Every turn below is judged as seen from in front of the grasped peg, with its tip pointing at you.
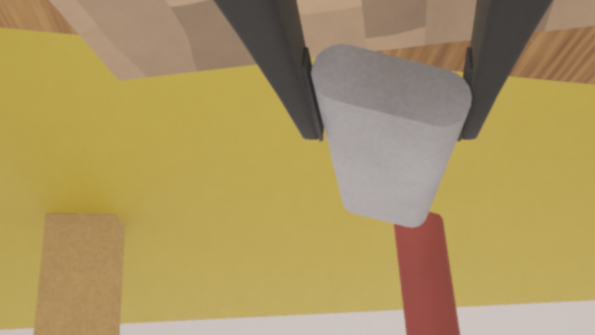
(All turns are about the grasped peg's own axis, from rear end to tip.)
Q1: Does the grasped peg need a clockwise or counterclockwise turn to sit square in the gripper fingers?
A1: clockwise
